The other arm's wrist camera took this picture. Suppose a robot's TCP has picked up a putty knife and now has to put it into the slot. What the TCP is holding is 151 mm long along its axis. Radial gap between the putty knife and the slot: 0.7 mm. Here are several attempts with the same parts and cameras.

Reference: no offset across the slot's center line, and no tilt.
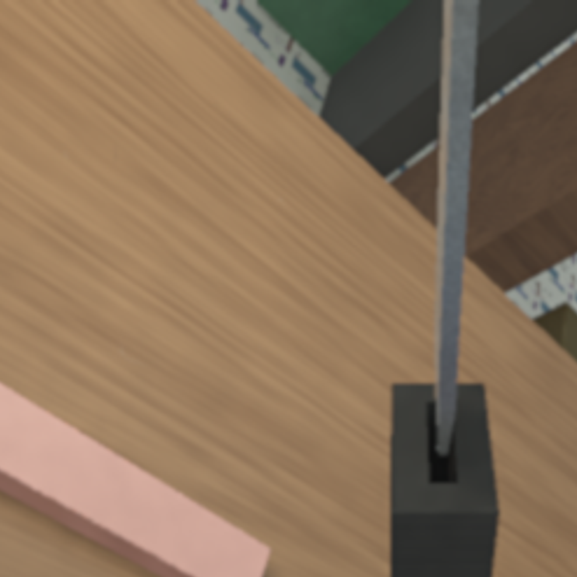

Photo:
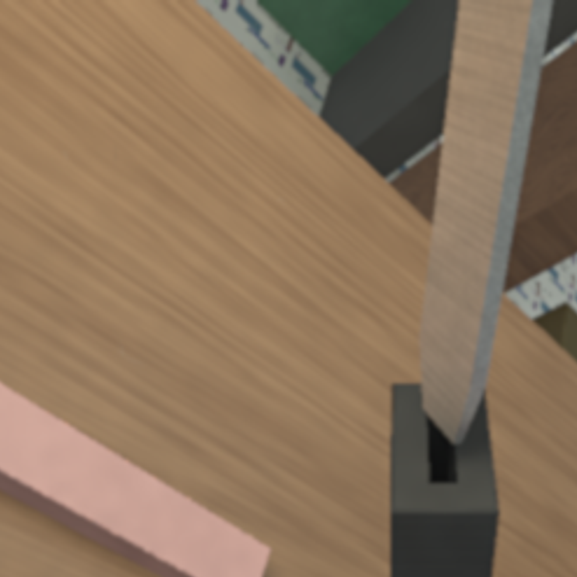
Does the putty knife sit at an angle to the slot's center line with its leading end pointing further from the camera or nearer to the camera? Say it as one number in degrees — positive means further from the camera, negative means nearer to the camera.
-11
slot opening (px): (441, 440)
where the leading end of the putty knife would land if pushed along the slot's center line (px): (441, 437)
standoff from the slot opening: 2 mm

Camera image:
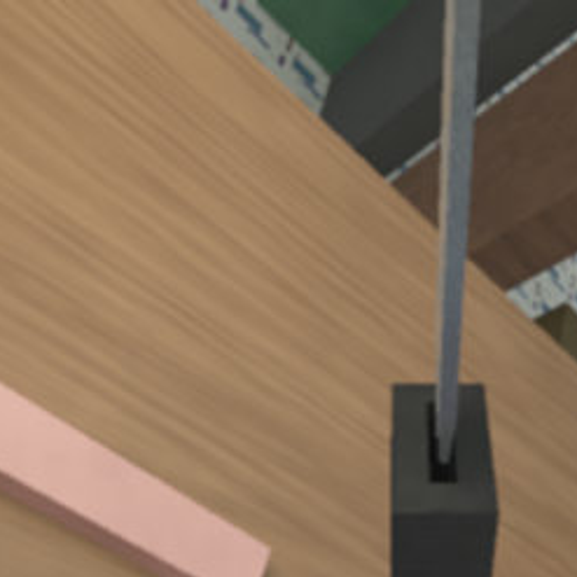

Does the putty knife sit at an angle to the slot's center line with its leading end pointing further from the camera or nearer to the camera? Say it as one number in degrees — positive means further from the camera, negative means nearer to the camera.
0
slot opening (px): (441, 440)
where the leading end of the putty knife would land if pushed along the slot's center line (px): (442, 440)
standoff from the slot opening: 0 mm

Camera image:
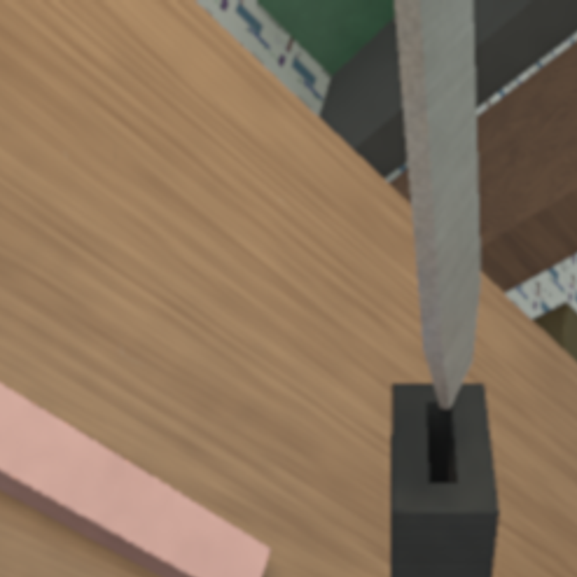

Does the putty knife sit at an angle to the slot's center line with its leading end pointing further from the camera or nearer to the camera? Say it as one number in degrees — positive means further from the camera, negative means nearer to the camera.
-2
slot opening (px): (441, 440)
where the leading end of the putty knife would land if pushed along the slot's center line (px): (452, 464)
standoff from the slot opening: 11 mm

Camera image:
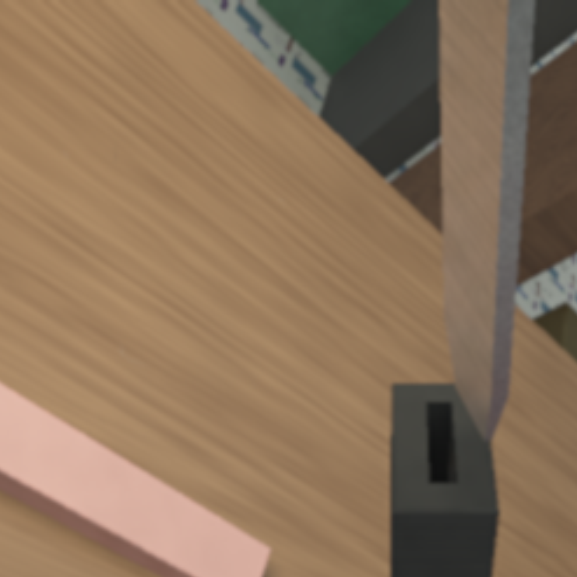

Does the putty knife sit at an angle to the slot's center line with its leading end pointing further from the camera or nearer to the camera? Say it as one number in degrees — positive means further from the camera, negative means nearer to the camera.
6
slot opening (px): (441, 440)
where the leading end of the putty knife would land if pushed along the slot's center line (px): (470, 459)
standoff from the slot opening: 7 mm

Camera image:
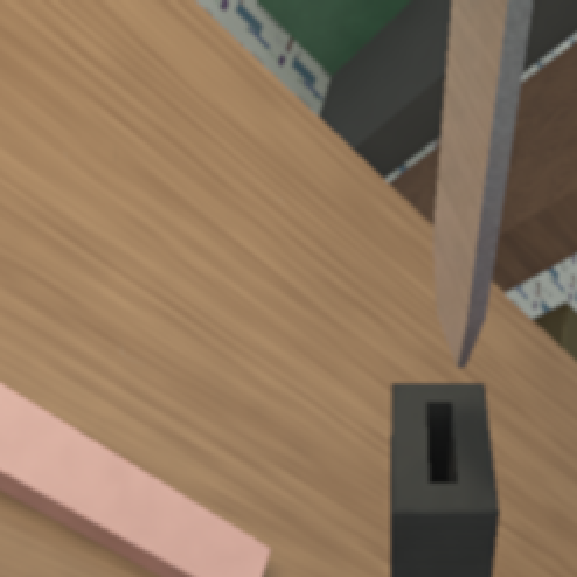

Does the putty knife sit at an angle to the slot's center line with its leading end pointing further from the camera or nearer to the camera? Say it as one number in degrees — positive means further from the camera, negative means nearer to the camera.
7
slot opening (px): (441, 440)
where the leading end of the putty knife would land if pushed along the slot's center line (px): (446, 433)
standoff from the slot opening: 13 mm
